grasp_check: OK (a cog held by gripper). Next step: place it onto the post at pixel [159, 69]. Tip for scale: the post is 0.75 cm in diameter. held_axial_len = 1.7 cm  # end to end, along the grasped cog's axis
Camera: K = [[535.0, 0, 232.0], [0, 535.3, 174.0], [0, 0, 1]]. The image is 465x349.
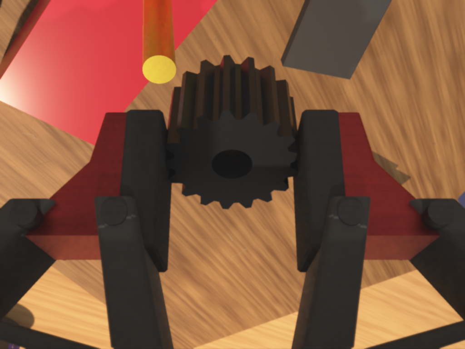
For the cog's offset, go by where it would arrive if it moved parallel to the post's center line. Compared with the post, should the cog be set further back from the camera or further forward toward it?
Further forward
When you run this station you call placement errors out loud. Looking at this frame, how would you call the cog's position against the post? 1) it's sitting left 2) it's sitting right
2
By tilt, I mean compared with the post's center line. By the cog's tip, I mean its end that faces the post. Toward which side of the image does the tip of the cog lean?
Right
